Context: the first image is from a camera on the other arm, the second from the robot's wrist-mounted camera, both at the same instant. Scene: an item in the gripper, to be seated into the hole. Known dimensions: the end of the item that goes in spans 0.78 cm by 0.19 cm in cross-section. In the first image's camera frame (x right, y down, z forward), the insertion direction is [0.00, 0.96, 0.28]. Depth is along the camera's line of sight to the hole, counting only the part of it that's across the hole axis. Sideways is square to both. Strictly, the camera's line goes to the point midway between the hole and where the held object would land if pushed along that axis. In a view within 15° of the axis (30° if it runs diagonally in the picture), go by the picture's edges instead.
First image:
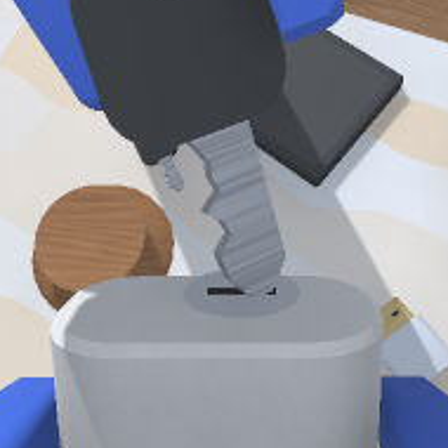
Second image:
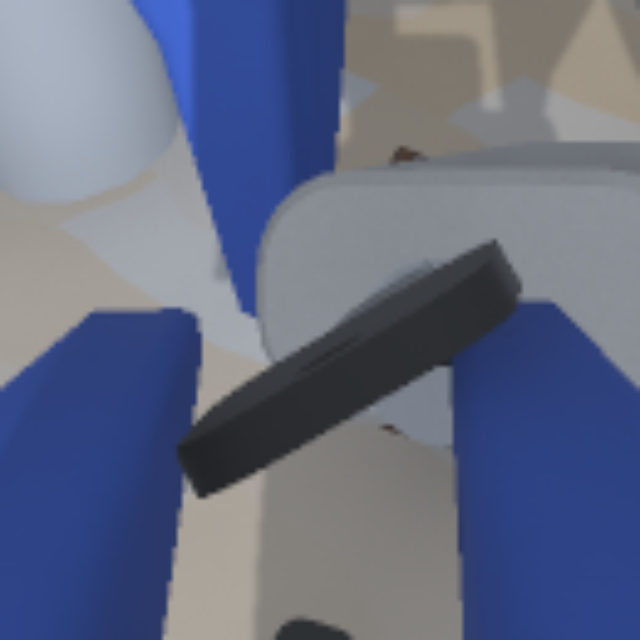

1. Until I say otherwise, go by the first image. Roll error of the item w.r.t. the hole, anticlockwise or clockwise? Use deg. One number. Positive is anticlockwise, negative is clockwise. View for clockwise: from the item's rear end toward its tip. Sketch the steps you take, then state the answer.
Across its tip, its midline runs from (250, 297) to (268, 288)
Matched to the hole, that would run from (249, 295) to (269, 290)
So it's rolled about 29° anticlockwise
Answer: 29
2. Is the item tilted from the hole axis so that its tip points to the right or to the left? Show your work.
Tip at (259, 292)
30 mm back along its center line: (180, 23)
If it were straight, that would be at (258, 12)
The difference has a component of 78.1 px to the left
At about 10.14 px/mm, that's 78.1 / 10.14 = 7.7 mm
Its rear end leans asin(7.7 / 30) = 15° that way, so its tip points to the right
Answer: Right
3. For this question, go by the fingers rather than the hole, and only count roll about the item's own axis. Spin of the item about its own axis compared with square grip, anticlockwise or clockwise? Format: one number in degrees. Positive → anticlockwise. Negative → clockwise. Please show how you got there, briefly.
Across its tip, its midline runs from (250, 297) to (268, 288)
Square in the fingers, that would run from (249, 295) to (269, 290)
So it's rolled about 29° anticlockwise
Answer: 29
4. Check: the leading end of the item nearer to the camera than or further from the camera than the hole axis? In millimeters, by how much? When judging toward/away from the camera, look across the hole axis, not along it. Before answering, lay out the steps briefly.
The first image: tip at (259, 292), hole at (241, 291)
The second image: tip at (403, 291), hole at (440, 352)
Let g be the gap along the axis, d the offset away from the first image's camera, and s the offset to the right in the first image
s ≈ 2.0 mm
In the first image it looks -0.2 mm out along the axis: 0.91 g + 0.41 d - 0.01 s = -0.2
In the second image it looks -5.2 mm across the axis (down is positive): 0.9 d - 0.45 s = -5.2
Solving: g = 2.0 mm, d = -4.8 mm
Answer: 4.8 mm nearer
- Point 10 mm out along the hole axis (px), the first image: (240, 210)
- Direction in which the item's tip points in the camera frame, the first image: [0.26, 0.93, 0.27]
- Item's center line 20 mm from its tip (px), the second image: (373, 334)
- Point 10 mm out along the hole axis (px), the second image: (393, 376)
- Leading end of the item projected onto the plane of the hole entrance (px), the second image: (412, 287)
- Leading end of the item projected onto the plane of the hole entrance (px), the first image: (259, 309)
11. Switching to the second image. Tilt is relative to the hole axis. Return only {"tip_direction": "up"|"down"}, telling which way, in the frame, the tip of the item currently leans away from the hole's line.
{"tip_direction": "up"}
